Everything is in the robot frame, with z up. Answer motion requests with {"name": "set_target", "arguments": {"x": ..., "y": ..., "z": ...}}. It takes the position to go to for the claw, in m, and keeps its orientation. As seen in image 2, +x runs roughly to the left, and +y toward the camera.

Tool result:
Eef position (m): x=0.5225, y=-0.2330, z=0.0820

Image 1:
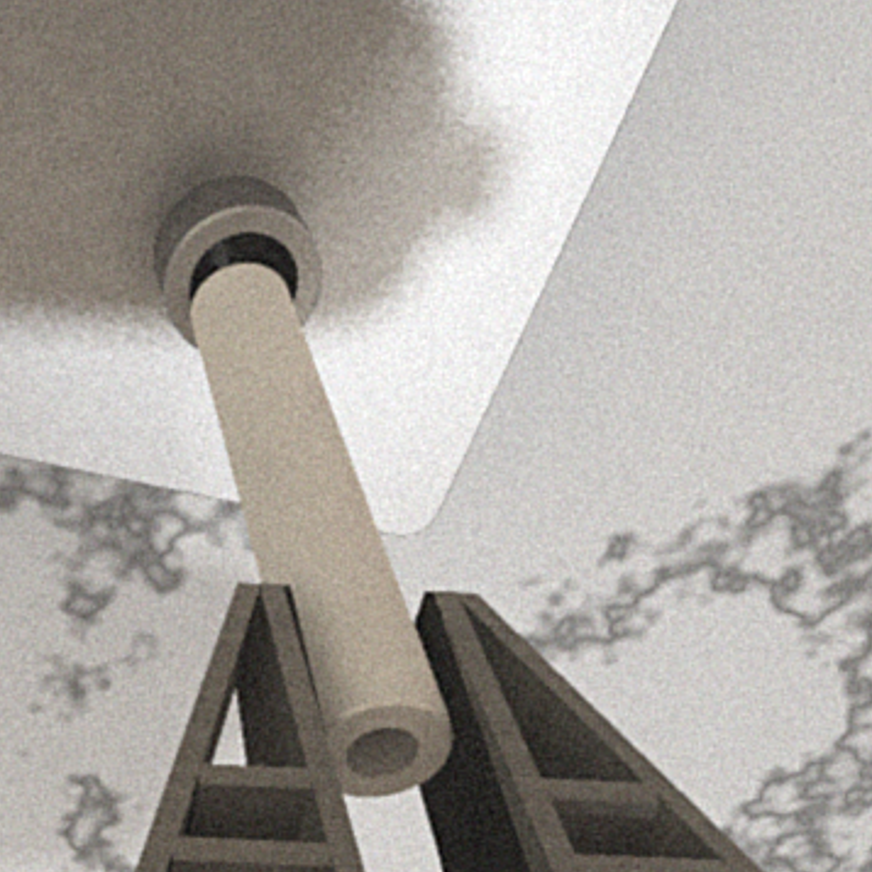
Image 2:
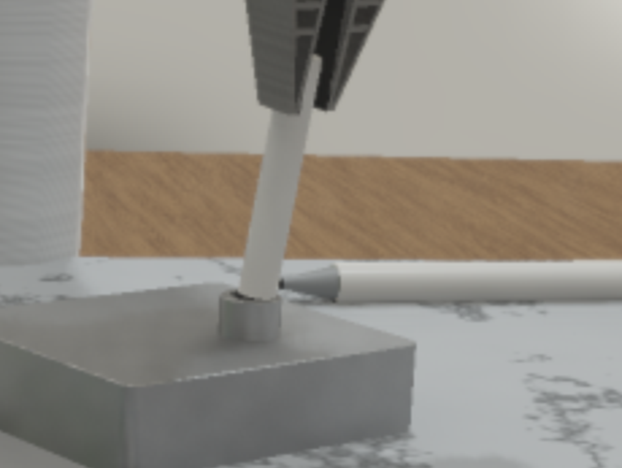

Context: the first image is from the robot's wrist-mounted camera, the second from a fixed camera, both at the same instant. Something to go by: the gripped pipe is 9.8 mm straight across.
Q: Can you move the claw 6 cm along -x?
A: {"name": "set_target", "arguments": {"x": 0.4625, "y": -0.2330, "z": 0.0820}}
